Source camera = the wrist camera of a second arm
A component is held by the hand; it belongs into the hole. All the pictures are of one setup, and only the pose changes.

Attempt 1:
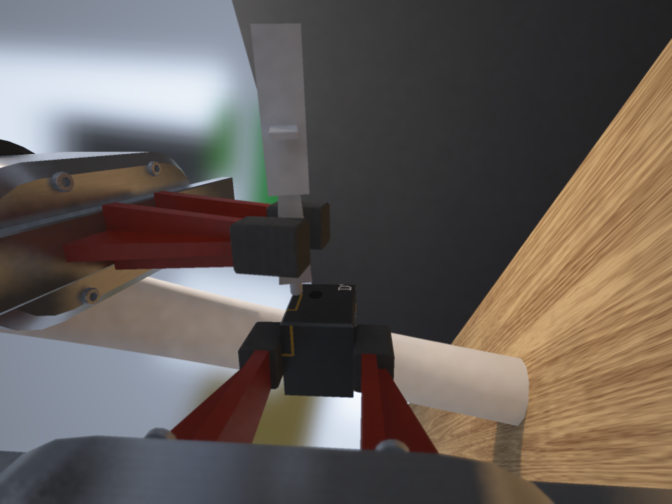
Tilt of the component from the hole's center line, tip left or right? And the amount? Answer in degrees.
right, 0.8°
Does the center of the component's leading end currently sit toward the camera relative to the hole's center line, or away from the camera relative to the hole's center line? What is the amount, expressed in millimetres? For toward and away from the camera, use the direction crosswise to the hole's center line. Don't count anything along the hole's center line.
toward, 7 mm
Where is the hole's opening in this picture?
[315, 294]

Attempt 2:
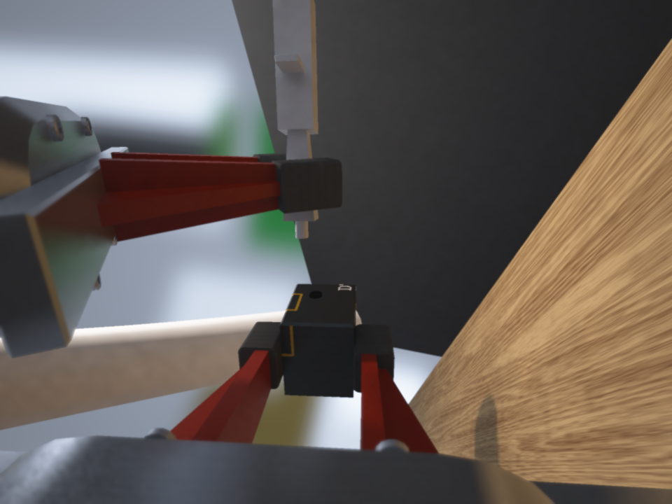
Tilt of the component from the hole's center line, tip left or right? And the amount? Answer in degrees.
left, 0.8°
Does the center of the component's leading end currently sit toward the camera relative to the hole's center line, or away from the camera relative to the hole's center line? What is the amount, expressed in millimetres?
away, 2 mm
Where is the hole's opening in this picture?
[315, 294]

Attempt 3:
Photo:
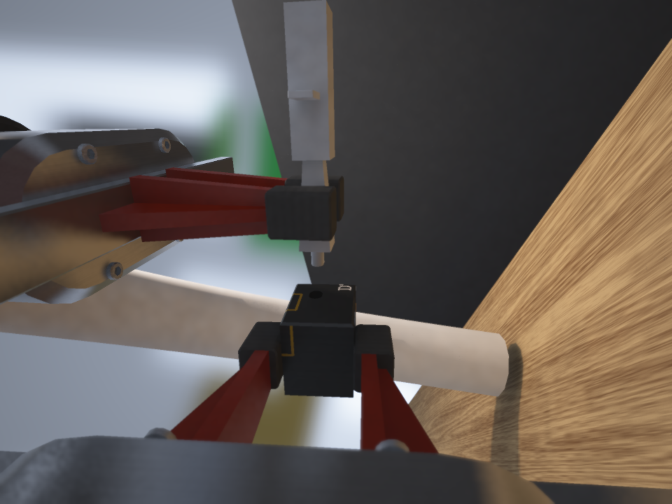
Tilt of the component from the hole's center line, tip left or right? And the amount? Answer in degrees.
right, 0.2°
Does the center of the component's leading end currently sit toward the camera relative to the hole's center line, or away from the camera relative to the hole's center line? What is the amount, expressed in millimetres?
toward, 2 mm
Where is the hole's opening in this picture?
[315, 294]

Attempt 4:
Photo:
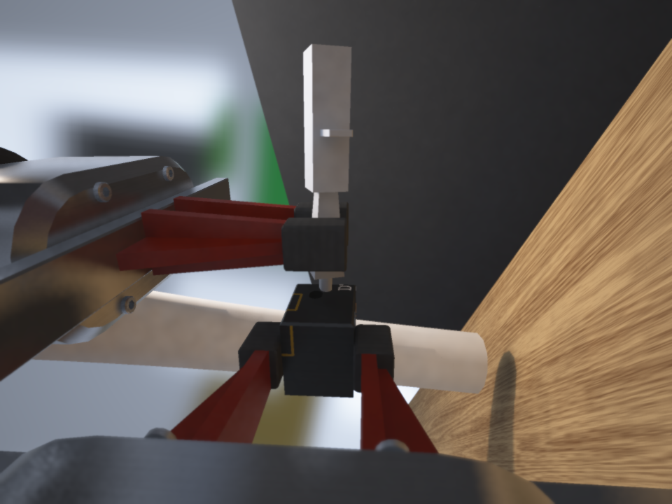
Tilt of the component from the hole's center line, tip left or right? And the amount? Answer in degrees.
left, 1.6°
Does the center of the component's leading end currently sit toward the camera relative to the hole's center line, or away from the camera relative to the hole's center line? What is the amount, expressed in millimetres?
toward, 1 mm
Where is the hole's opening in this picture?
[315, 294]

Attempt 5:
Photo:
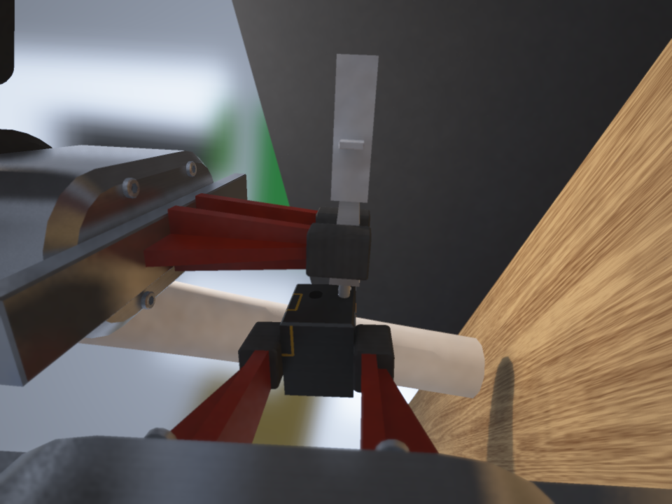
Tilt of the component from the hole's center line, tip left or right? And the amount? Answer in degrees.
left, 3.3°
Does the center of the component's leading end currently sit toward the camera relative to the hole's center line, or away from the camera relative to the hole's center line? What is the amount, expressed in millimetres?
toward, 1 mm
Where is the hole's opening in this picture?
[315, 294]

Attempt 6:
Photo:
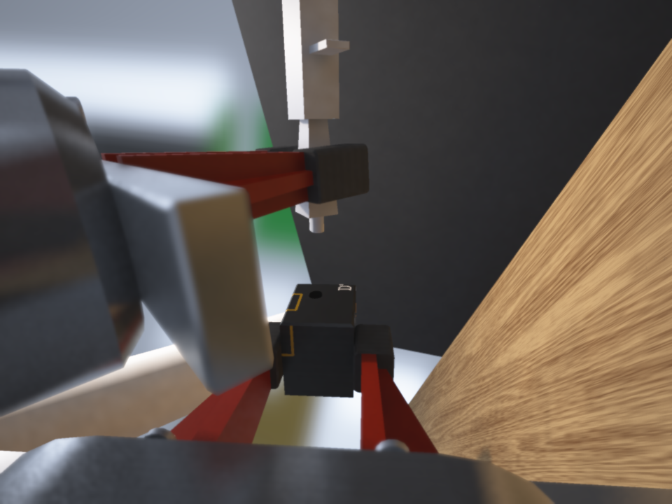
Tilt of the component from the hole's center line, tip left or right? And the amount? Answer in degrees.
0.0°
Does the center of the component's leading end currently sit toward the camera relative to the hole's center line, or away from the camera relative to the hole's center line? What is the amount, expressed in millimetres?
toward, 1 mm
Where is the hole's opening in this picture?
[315, 294]

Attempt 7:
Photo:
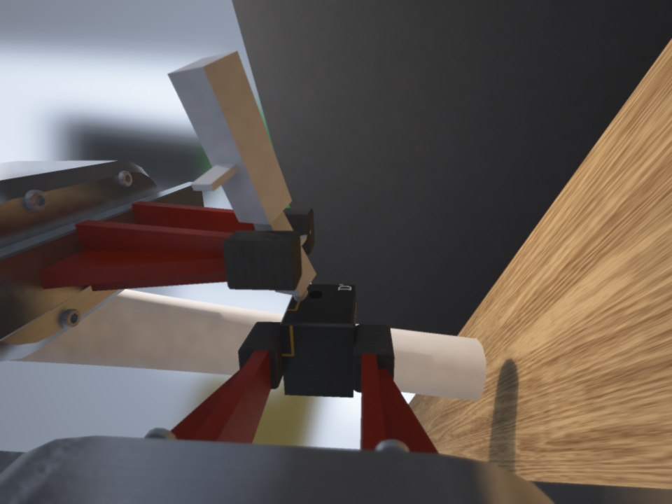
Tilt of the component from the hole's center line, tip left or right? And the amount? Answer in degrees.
right, 14.5°
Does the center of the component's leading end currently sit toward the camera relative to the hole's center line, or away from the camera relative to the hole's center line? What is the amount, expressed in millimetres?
toward, 3 mm
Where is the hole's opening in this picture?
[315, 294]

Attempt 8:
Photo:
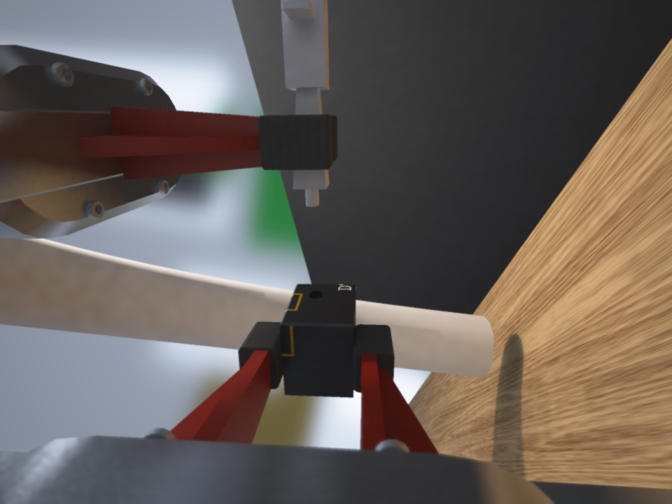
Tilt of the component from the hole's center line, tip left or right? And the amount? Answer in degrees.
0.0°
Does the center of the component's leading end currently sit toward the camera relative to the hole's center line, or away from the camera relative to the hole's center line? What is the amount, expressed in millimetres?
0 mm
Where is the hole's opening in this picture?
[315, 294]
